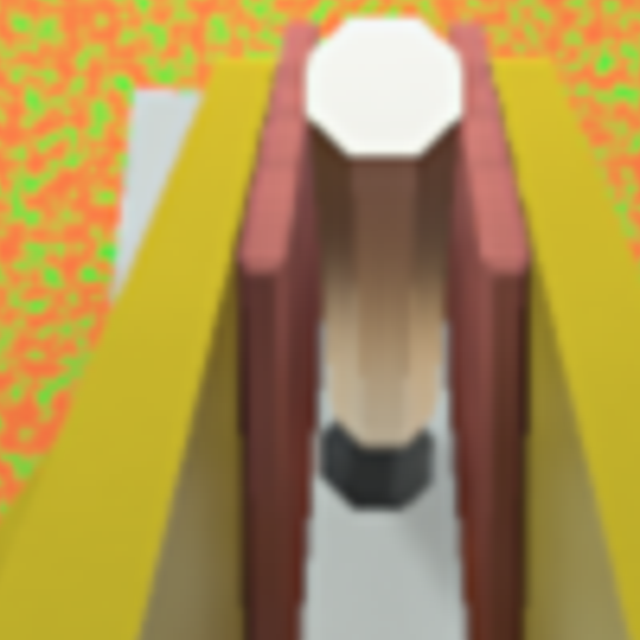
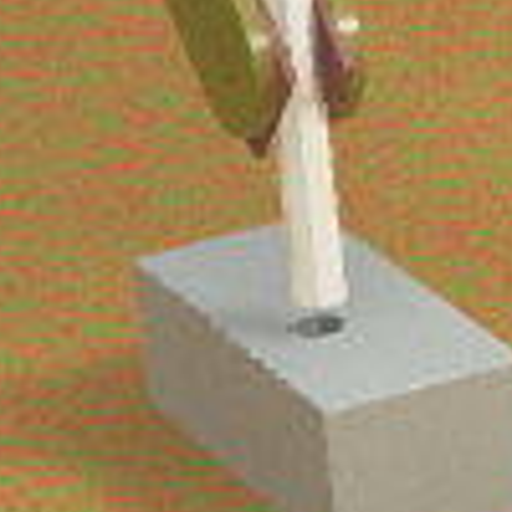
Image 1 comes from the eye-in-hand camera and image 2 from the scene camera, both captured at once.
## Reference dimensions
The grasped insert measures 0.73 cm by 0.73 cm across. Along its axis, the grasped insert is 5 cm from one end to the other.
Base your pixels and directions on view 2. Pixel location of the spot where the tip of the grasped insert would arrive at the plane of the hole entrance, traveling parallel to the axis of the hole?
[323, 331]

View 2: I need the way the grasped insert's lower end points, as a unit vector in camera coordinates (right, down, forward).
[0.09, 0.97, 0.21]

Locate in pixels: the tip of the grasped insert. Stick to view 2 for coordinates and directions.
[320, 301]

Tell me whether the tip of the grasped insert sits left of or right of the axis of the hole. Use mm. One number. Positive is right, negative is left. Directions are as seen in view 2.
0.8

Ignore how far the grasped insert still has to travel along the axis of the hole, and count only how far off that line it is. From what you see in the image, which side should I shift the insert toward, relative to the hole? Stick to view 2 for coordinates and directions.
The left

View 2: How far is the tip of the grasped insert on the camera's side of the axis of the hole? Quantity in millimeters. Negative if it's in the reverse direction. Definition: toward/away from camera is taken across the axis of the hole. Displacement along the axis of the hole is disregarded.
2.4

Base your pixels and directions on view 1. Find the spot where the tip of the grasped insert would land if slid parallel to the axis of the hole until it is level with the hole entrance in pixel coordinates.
[380, 423]

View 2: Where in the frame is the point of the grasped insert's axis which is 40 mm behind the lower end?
[290, 41]

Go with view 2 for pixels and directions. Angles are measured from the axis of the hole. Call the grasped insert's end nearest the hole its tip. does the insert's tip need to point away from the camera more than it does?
yes

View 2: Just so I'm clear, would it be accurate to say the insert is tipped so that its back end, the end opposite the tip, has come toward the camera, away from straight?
No

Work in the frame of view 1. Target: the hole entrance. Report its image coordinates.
[377, 456]

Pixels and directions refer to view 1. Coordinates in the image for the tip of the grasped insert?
[384, 393]

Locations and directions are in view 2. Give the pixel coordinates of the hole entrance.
[317, 326]

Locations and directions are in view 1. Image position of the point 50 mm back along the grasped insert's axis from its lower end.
[384, 88]

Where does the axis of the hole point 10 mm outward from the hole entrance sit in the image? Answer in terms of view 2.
[310, 265]

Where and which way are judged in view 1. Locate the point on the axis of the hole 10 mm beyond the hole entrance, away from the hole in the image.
[386, 395]

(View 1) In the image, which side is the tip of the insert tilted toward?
Right

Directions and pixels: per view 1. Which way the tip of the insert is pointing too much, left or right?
It points too much to the right.
